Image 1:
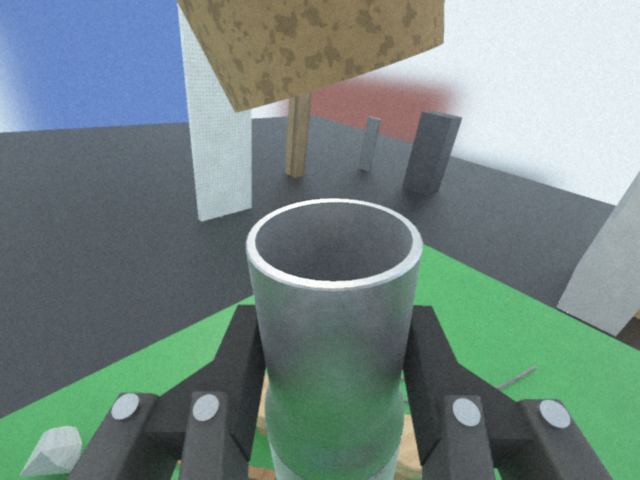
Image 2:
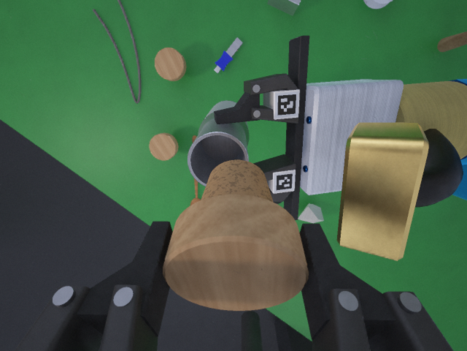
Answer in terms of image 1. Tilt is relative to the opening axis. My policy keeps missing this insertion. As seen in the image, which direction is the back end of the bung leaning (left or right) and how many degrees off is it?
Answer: Left, 15 degrees
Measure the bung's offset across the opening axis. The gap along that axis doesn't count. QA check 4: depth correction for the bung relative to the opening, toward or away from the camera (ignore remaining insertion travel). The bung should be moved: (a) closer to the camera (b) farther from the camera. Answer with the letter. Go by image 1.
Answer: b
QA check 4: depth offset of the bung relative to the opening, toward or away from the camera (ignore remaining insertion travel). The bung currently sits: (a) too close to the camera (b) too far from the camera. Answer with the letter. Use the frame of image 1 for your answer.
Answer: a
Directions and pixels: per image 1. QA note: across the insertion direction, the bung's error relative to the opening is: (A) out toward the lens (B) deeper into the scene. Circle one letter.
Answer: A
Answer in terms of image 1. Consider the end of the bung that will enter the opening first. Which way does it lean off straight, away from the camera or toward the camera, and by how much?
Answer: Toward the camera, 2°
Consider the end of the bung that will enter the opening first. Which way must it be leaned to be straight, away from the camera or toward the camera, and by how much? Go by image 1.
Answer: Away from the camera, 2°
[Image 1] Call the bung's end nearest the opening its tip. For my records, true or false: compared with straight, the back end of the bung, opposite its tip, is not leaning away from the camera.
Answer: False
